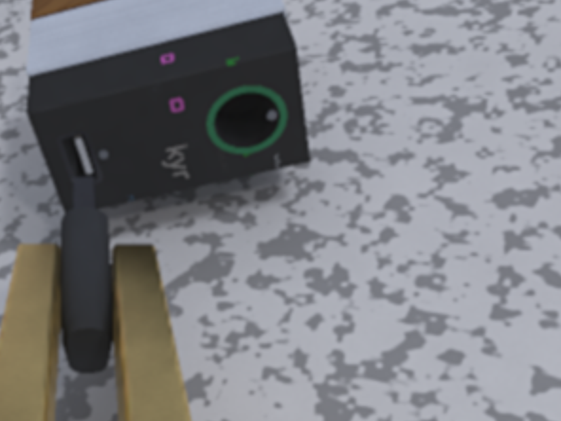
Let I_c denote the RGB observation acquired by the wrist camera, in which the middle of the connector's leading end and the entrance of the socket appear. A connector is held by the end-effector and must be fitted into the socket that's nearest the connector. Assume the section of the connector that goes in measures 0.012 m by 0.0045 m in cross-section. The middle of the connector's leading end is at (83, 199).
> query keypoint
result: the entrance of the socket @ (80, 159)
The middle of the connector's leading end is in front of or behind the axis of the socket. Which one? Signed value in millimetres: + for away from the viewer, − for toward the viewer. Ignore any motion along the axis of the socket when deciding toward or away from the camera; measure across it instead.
+1
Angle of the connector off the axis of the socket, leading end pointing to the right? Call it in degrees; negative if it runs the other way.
-1
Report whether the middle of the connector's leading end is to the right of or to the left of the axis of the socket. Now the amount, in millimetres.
Right, 1 mm
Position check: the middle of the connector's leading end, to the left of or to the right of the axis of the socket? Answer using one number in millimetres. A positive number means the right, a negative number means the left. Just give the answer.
+1
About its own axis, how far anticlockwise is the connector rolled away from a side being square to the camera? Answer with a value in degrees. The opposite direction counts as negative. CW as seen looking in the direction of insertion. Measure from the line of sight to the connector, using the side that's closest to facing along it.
-1
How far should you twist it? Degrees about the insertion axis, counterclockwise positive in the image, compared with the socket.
+16
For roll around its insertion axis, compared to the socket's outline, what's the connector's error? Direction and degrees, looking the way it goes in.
Clockwise 16°
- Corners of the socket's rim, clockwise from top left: (60, 139), (83, 133), (98, 179), (77, 183)
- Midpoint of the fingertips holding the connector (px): (86, 278)
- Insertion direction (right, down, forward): [-0.01, -0.67, 0.74]
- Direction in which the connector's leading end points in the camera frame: [-0.02, -0.67, 0.74]
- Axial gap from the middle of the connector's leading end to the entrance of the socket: 13 mm
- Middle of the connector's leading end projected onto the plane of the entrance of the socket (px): (83, 162)
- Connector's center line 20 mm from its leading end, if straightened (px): (83, 263)
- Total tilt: 1°
